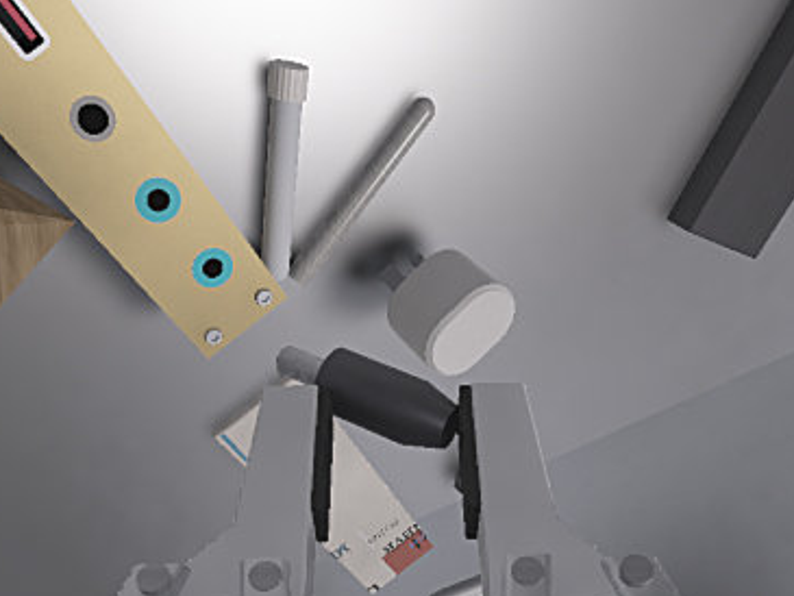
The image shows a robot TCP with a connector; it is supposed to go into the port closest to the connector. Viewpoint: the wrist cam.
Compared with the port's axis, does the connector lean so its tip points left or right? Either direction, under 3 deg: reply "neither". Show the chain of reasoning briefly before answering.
Tip at (282, 358)
30 mm back along its center line: (424, 417)
If it were straight, that would be at (354, 453)
The difference has a component of 86.9 px right
At about 5.71 px/mm, that's 86.9 / 5.71 = 15.2 mm
Its tail end leans asin(15.2 / 30) = 30° that way, so its tip points left
Final answer: Left
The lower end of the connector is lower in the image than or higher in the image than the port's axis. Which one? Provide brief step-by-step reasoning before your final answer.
Tip at (282, 358), port at (158, 200)
Gap along the axis ≈ 79.2 mm
Pushed straight in, it lands at (157, 195)
Its miss has a component of 5.4 px up in the image
Scale that way ≈ 4.07 px/mm
Offset = 5.4 / 4.07 = 1.3 mm
Final answer: Higher
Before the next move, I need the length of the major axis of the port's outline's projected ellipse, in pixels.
24
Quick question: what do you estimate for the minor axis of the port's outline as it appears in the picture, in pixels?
23
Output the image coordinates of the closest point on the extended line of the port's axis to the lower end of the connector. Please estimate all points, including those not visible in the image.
(282, 364)
